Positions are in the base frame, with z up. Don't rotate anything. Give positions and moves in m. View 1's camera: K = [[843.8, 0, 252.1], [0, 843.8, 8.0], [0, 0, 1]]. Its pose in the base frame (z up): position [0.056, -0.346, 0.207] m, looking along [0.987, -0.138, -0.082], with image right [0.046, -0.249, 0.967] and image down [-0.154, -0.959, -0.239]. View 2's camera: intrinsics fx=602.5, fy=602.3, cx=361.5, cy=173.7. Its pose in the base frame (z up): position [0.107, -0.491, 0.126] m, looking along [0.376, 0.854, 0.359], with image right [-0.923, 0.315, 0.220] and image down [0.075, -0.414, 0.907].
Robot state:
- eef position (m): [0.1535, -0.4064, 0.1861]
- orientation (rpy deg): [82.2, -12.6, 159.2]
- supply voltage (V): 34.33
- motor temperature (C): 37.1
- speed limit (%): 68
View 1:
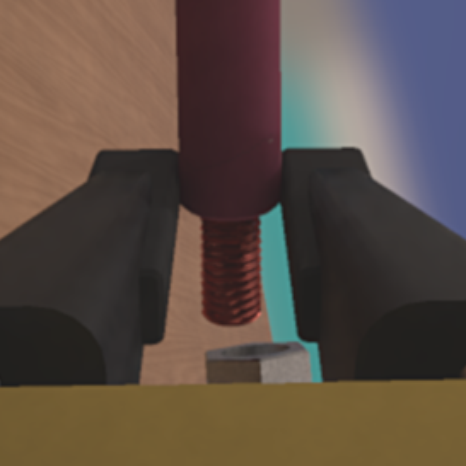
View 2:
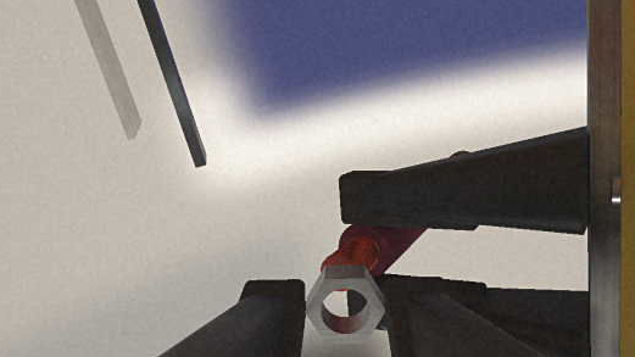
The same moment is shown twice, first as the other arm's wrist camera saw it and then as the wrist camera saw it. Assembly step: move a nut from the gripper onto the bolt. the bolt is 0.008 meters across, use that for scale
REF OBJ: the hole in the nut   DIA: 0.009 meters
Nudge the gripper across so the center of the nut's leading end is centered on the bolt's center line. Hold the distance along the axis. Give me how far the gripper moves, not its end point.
[0.0027, 0.0008, -0.0031]
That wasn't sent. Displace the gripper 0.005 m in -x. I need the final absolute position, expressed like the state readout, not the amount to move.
[0.1485, -0.4064, 0.1861]
